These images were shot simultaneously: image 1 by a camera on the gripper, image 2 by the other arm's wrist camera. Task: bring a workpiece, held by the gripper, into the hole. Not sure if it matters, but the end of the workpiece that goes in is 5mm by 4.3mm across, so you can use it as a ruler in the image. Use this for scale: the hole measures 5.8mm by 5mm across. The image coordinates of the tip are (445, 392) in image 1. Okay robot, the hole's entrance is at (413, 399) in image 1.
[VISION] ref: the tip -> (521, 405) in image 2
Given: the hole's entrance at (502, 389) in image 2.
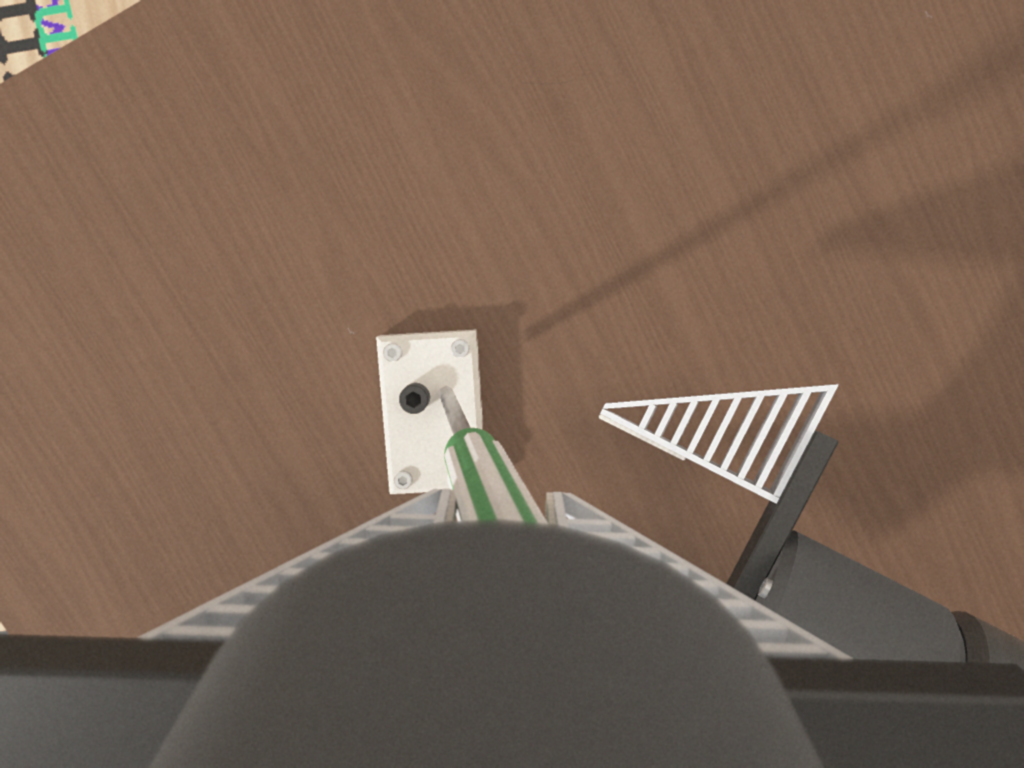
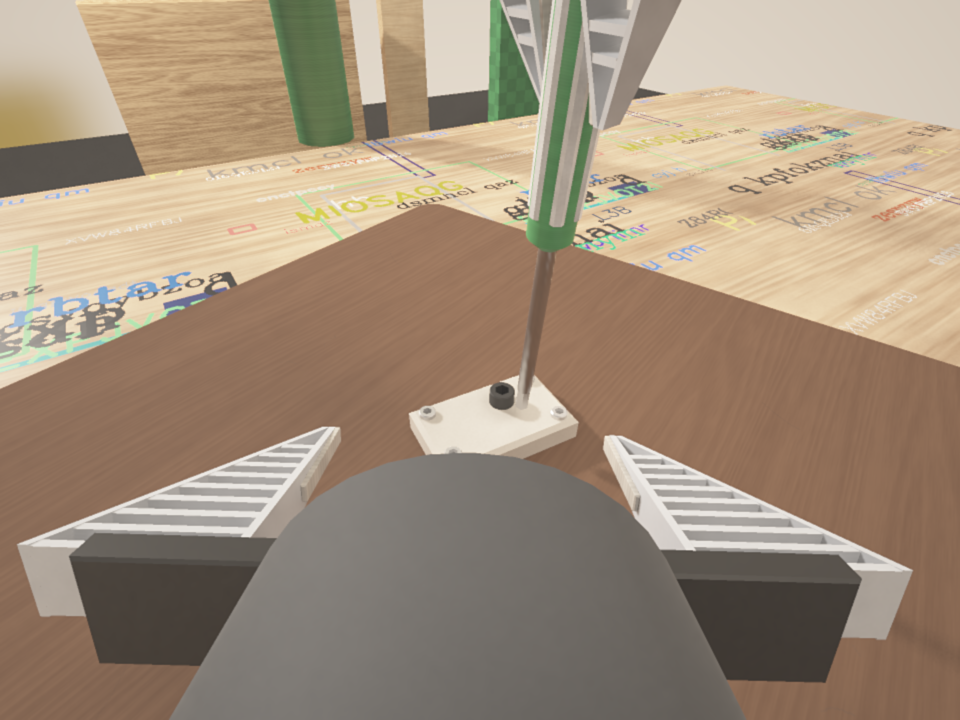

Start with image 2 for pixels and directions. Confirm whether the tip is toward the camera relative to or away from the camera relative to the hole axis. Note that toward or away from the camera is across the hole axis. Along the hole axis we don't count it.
toward
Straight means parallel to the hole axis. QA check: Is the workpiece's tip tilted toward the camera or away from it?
The tip is tilted 10° away from the camera.
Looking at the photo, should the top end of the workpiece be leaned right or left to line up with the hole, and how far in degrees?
Left, 2°
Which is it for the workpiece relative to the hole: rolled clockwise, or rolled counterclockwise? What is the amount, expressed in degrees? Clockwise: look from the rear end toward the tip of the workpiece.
clockwise, 5 degrees
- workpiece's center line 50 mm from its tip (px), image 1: (460, 428)
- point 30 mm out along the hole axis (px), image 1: (399, 416)
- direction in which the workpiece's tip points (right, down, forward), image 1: [-0.17, -0.18, 0.97]
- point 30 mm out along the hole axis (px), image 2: (505, 325)
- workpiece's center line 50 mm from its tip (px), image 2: (538, 304)
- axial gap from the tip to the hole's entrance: 0.5 mm
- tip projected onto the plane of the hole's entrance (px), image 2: (521, 406)
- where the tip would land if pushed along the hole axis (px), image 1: (446, 392)
